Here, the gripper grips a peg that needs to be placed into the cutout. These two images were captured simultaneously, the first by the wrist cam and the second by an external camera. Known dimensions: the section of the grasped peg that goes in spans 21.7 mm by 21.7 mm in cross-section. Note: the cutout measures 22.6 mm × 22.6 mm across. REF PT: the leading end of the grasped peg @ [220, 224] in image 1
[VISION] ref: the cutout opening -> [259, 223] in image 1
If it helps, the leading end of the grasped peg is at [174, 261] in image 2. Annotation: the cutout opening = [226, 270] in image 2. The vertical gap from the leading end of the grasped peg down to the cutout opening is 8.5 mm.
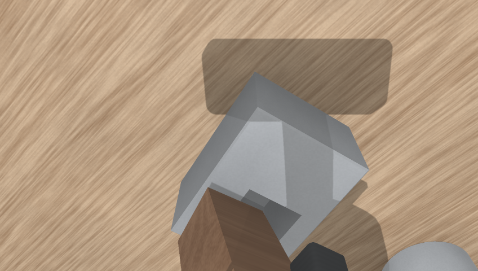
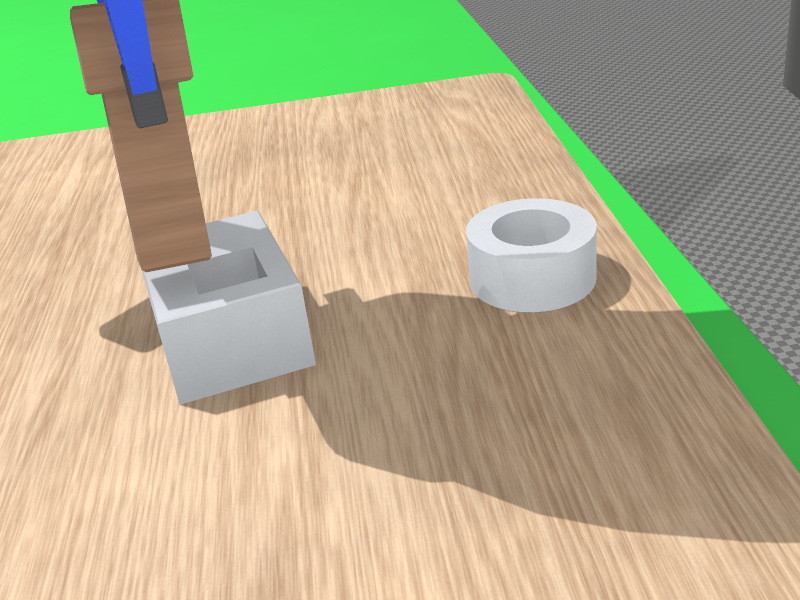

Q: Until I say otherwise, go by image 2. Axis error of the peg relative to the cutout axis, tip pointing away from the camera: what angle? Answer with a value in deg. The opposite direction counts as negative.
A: -17.1
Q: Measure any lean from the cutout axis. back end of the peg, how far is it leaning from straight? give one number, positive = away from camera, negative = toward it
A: +17.1°
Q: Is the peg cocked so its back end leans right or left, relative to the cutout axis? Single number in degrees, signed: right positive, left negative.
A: 2.4
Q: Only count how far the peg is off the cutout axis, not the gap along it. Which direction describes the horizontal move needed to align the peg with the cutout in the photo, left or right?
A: Right
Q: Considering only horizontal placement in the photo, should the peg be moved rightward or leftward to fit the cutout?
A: It should be moved rightward.
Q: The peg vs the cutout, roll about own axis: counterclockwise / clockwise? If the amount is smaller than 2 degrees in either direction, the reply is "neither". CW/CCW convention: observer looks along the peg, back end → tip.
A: neither
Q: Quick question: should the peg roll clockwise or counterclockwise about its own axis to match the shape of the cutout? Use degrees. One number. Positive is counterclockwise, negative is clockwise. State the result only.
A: -0.9
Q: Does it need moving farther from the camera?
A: Yes.
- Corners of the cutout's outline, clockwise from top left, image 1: [249, 189], [301, 215], [267, 253], [217, 230]
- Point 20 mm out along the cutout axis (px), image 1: [261, 264]
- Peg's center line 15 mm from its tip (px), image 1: [227, 247]
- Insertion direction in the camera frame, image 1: [0.00, -0.49, 0.87]
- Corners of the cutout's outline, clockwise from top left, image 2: [187, 263], [252, 247], [267, 276], [198, 294]
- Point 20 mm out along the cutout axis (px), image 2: [214, 215]
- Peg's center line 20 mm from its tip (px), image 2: [161, 199]
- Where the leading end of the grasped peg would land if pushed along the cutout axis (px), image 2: [180, 284]
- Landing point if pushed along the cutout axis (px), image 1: [221, 208]
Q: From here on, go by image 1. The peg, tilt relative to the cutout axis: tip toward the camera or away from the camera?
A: Away
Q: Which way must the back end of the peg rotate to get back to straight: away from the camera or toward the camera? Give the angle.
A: Away from the camera, 12.7°
